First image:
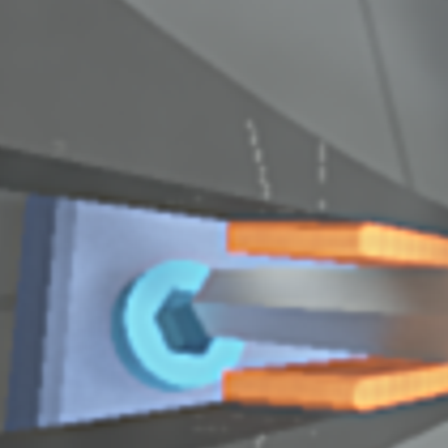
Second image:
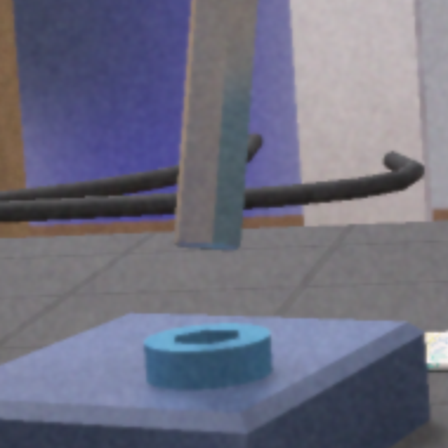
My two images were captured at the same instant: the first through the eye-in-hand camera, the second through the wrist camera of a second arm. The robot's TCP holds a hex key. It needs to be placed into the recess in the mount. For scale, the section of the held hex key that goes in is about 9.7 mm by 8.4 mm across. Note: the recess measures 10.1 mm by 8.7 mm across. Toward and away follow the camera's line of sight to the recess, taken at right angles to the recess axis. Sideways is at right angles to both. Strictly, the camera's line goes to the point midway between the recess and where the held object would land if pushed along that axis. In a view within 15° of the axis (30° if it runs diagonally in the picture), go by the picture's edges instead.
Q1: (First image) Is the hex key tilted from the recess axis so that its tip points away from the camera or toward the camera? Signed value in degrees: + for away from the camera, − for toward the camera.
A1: 8

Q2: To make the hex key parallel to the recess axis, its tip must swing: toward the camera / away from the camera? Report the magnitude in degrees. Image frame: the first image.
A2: Toward, 8°

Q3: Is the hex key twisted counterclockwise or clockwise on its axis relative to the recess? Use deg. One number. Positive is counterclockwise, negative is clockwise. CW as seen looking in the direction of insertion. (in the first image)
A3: 7

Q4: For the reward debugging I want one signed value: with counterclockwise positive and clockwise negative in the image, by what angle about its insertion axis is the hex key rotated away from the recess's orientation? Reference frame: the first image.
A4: 7°
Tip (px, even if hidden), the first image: (226, 302)
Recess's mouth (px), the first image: (188, 322)
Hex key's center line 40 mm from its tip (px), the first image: (408, 312)
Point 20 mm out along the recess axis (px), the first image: (264, 290)
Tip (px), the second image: (206, 248)
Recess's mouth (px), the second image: (207, 336)
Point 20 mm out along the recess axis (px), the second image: (197, 191)
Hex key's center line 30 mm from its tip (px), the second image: (222, 29)
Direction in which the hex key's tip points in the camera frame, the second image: [-0.06, 0.99, -0.12]
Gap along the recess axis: 12 mm
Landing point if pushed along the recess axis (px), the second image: (212, 337)
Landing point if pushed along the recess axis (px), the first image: (182, 321)
